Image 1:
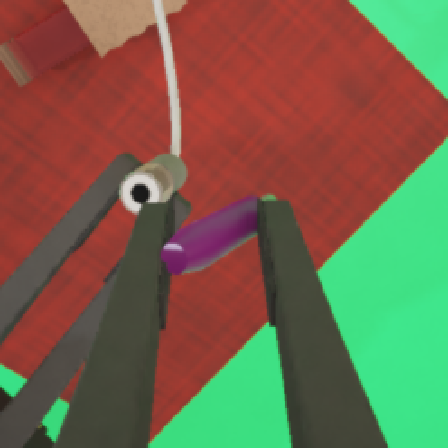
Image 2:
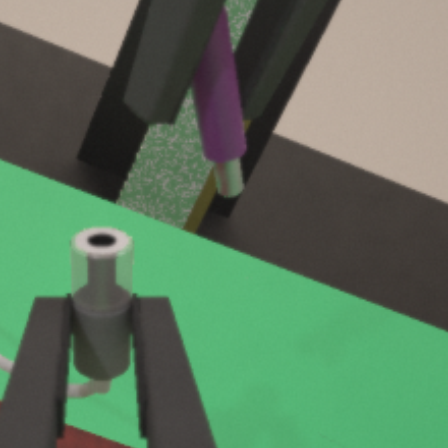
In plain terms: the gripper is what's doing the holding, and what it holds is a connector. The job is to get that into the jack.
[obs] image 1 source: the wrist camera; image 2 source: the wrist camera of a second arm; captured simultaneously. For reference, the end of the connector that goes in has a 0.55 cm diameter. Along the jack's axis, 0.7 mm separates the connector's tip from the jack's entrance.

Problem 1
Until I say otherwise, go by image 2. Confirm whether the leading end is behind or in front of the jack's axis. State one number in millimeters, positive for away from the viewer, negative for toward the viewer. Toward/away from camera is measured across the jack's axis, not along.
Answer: +24
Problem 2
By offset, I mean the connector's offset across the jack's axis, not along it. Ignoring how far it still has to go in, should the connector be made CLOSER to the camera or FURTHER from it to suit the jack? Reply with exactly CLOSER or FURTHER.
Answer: CLOSER
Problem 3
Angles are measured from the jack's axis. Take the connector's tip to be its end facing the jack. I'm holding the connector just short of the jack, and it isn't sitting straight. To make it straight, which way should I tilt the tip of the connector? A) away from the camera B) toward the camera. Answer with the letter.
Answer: B
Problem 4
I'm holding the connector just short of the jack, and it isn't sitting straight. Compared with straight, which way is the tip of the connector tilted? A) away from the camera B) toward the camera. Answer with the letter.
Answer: A
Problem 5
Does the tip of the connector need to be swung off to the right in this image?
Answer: No.
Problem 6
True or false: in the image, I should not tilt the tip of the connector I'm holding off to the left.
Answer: False
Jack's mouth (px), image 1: (140, 193)
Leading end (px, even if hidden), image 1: (270, 204)
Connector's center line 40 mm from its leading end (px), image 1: (193, 247)
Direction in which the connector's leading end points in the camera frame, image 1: [0.46, -0.08, 0.89]
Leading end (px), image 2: (231, 191)
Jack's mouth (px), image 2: (101, 240)
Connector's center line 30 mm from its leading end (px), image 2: (211, 69)
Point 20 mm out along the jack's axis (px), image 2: (101, 143)
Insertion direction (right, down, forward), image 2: [0.00, 0.90, 0.44]
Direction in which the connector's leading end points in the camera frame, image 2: [0.24, 0.78, 0.58]
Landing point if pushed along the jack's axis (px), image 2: (230, 194)
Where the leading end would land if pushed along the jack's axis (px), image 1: (270, 203)
